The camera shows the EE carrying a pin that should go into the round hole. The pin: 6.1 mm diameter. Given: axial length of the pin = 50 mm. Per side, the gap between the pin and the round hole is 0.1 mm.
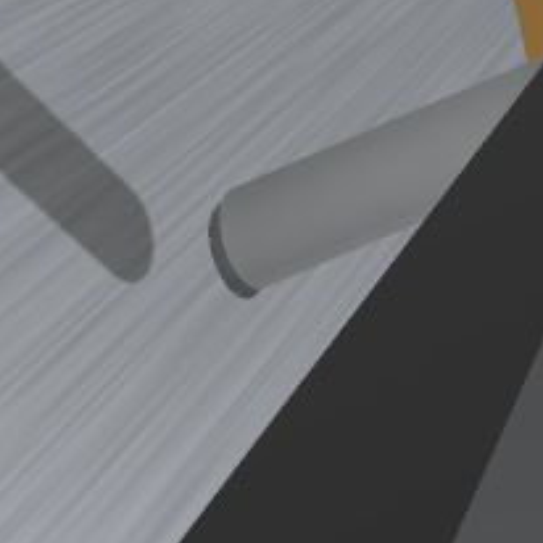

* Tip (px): (233, 244)
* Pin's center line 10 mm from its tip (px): (381, 181)
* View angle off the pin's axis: 61°
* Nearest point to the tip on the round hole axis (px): (299, 222)
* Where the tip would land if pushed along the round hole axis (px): (167, 272)

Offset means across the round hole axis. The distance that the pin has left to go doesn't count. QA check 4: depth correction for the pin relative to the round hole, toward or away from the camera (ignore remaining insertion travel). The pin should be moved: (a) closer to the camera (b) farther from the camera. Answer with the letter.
b
